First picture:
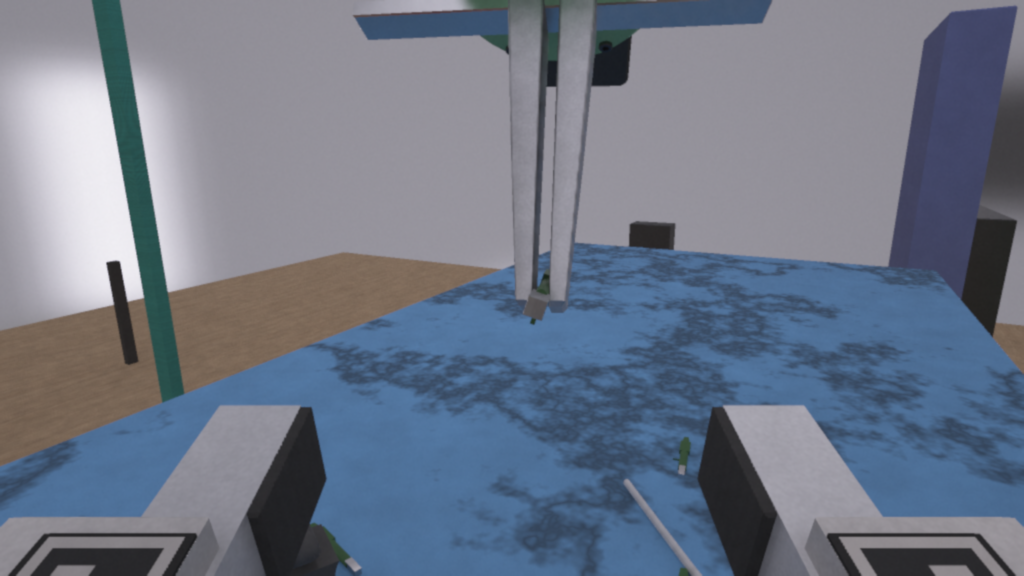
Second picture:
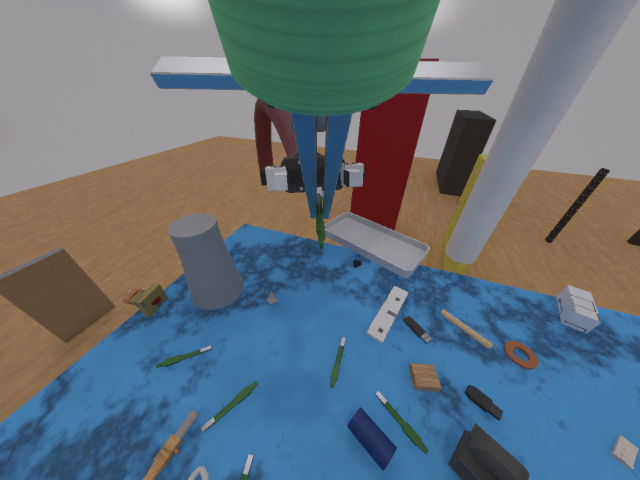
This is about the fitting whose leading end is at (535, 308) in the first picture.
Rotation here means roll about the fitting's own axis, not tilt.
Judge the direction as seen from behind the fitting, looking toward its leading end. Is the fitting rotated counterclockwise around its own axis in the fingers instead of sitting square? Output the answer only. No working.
Yes

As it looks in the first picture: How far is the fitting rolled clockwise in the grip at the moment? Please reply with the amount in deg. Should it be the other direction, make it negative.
18

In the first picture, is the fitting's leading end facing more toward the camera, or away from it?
Toward

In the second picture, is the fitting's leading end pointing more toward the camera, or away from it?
Away
